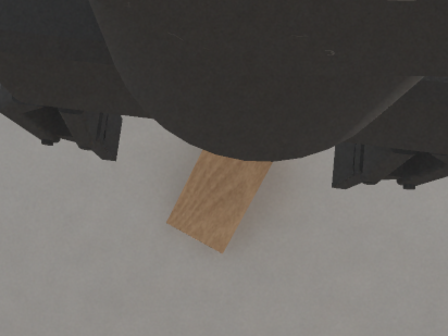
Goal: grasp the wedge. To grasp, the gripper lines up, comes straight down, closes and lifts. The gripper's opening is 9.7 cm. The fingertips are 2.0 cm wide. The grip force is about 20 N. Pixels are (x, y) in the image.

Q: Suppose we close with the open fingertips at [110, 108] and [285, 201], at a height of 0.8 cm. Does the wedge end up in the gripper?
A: Yes
